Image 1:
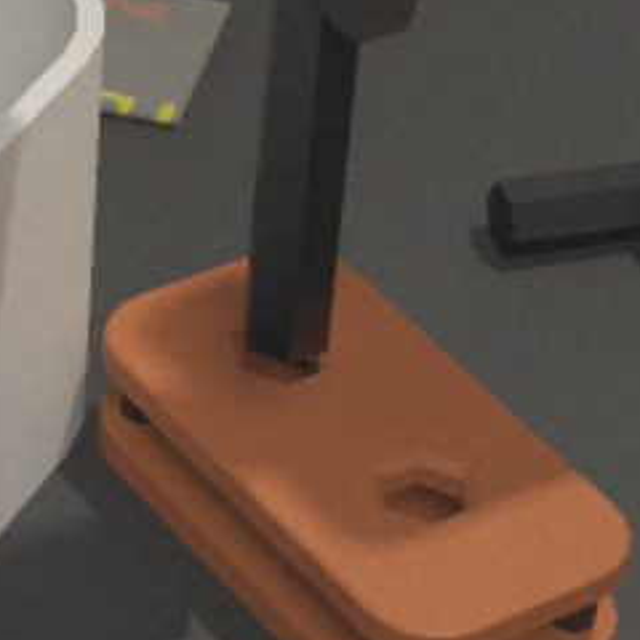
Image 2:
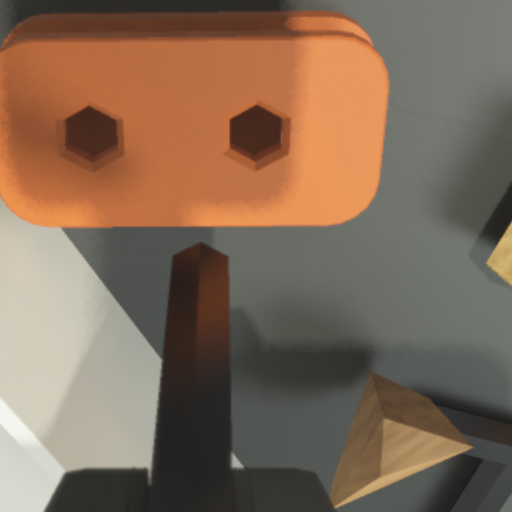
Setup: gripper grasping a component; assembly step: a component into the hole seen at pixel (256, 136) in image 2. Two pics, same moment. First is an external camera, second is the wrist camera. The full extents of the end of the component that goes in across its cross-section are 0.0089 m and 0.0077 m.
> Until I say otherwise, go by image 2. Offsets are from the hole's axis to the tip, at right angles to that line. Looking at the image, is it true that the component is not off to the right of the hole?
Yes

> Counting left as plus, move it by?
-9 mm

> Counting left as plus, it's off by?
9 mm

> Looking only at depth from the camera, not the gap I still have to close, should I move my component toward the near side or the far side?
Toward the near side.
